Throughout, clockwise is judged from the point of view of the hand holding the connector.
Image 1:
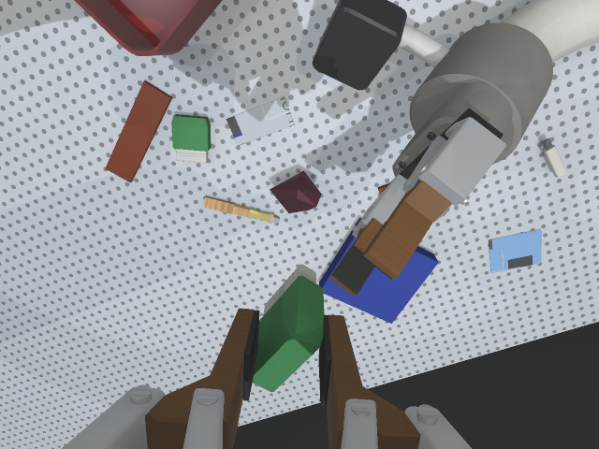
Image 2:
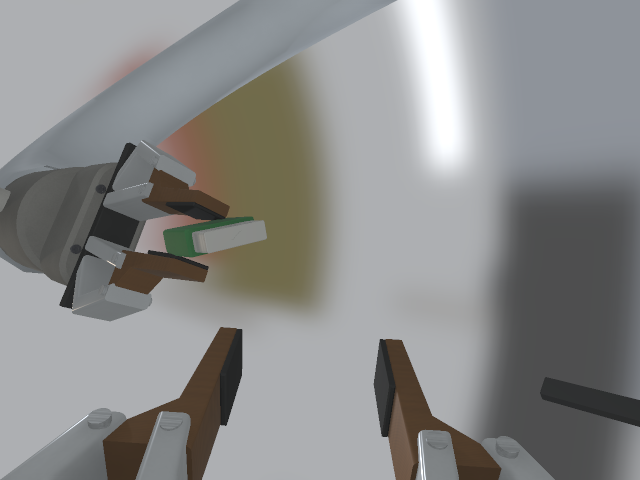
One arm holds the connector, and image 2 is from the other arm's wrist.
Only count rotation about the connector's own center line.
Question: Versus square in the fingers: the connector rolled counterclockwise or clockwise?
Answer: Clockwise

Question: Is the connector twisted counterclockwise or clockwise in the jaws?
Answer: Clockwise
